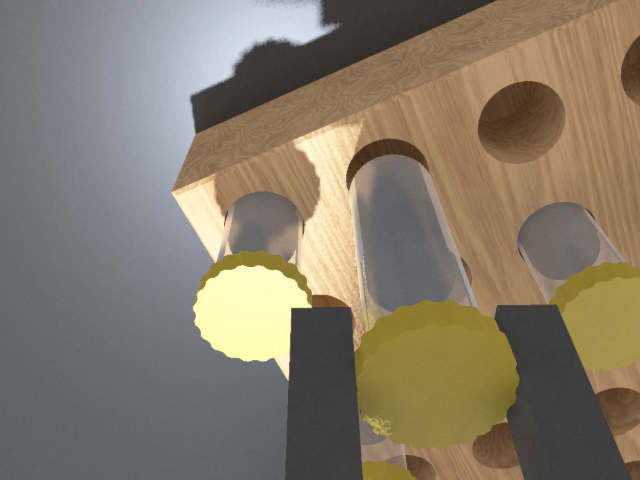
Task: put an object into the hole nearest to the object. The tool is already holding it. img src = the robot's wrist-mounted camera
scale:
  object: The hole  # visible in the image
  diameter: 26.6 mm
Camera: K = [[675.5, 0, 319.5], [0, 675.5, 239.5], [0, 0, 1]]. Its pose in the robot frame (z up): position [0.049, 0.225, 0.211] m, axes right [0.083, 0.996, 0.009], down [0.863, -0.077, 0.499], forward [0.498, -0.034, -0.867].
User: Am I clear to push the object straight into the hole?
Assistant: Yes. It's lined up and straight, so guide it straight in.

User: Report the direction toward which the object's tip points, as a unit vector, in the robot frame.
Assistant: [0.00, 0.00, -1.00]

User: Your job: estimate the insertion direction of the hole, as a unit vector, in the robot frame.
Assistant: [0.00, 0.00, -1.00]

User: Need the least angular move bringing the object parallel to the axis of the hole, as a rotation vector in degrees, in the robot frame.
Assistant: [0, 0, 0]

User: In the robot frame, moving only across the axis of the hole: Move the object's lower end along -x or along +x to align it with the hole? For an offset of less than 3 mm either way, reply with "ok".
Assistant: ok

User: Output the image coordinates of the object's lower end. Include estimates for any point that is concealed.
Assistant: (391, 192)

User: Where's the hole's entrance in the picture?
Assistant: (387, 177)

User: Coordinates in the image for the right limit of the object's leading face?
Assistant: (428, 183)

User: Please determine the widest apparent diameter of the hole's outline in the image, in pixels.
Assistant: 84

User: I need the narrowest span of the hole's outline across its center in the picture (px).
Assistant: 75

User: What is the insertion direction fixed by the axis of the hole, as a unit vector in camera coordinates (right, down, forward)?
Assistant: [-0.01, -0.50, 0.87]

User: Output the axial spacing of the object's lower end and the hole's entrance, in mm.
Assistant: 10

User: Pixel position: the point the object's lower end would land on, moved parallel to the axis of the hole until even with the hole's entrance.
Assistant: (387, 178)
